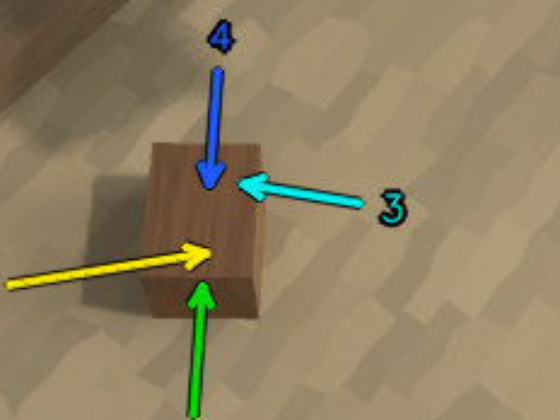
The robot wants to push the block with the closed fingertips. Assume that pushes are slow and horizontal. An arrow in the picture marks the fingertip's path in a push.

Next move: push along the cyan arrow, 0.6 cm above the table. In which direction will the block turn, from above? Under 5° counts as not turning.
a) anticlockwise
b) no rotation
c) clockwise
a
